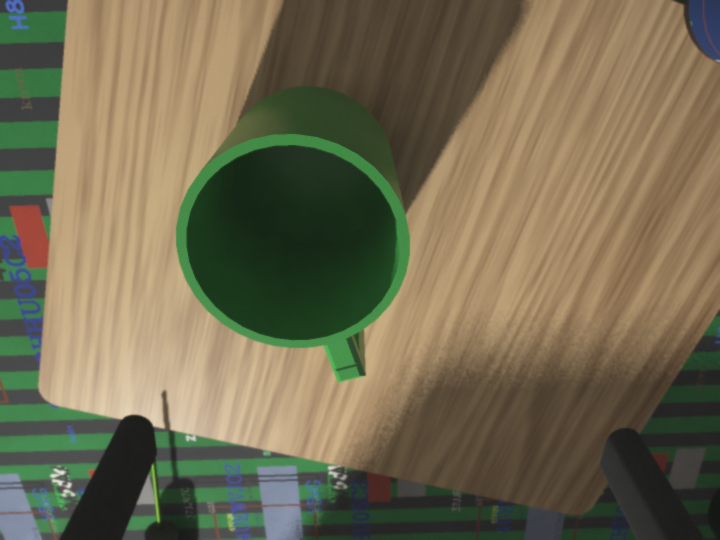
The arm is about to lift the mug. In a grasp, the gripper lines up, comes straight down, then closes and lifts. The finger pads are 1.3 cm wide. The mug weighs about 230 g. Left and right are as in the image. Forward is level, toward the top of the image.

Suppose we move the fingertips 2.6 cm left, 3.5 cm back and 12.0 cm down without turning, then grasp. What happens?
It's held firmly, and lifts cleanly.

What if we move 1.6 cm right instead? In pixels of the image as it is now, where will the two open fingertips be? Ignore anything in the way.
(234, 437) and (678, 449)

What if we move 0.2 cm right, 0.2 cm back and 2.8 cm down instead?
(195, 370) and (566, 381)

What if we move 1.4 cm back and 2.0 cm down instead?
(187, 426) and (563, 436)
